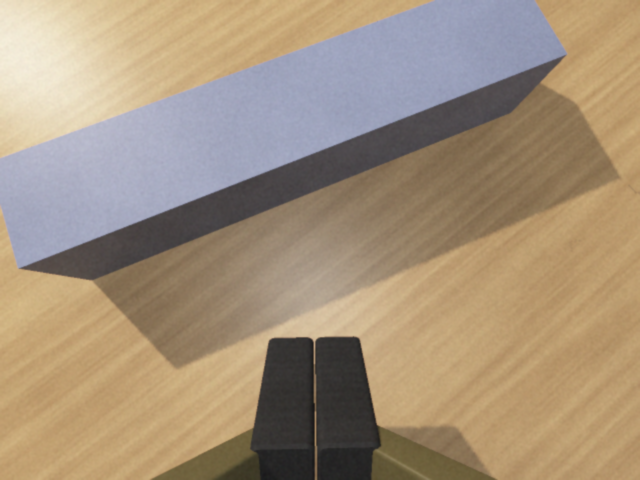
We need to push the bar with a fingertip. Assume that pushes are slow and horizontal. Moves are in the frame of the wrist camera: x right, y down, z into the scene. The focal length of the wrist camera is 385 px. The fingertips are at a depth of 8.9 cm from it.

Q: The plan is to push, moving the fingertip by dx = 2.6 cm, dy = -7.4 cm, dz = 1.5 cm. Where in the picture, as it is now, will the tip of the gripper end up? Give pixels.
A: [411, 74]

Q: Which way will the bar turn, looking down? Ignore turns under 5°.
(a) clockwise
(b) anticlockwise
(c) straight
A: b
